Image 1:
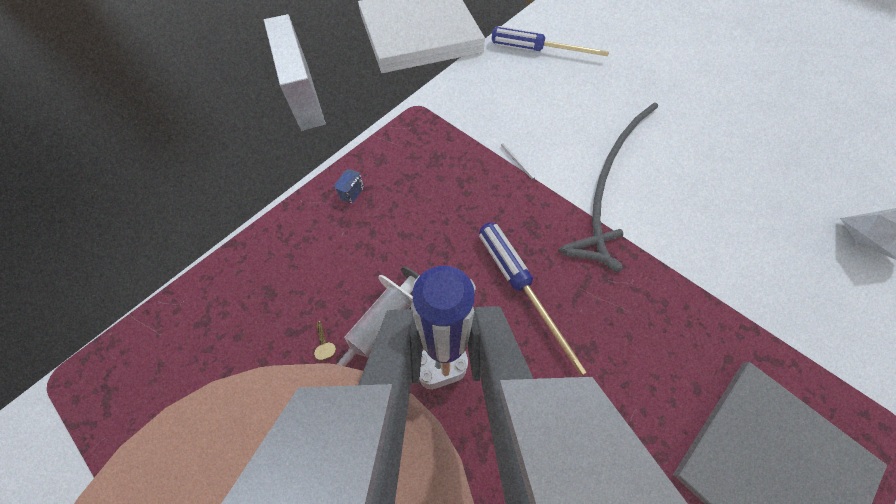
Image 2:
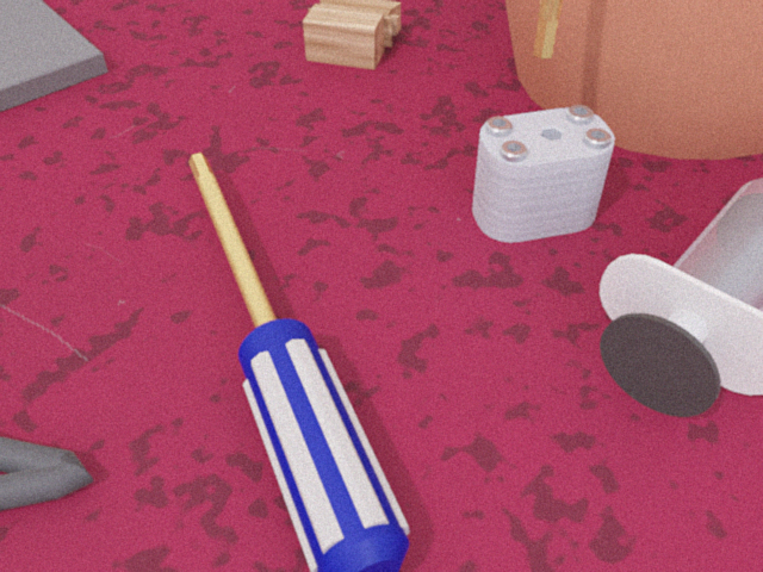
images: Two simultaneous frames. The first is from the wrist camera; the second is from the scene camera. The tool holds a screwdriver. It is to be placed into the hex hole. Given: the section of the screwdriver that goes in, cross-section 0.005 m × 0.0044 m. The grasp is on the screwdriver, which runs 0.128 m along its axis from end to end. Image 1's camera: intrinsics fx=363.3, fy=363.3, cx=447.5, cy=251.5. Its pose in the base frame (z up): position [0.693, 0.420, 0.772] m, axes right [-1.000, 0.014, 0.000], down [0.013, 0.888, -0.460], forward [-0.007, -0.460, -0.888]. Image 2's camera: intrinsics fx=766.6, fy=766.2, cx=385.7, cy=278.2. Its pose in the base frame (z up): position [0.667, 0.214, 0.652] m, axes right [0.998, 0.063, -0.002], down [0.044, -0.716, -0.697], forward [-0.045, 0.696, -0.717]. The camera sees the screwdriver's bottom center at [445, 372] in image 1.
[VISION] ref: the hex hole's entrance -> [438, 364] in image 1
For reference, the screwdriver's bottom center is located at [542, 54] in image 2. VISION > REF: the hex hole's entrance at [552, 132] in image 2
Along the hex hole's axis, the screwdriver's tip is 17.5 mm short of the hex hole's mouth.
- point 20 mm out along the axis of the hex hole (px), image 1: [438, 358]
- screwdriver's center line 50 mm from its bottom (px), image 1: [445, 353]
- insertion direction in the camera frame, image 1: [0.00, 0.46, 0.89]
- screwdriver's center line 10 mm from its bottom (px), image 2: [548, 16]
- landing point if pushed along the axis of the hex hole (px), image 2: [533, 115]
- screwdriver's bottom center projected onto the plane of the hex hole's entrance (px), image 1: [446, 376]
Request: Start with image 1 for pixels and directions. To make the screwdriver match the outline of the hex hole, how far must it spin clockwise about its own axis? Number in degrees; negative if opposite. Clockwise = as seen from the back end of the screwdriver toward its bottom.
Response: 0
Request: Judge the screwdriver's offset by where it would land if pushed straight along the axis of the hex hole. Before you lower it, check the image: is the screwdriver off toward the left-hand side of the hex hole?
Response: No
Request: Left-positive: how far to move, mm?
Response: 4.4 mm
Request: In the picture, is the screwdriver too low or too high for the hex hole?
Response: It's too low in the picture.
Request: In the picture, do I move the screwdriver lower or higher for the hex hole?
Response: Move it higher in the picture.
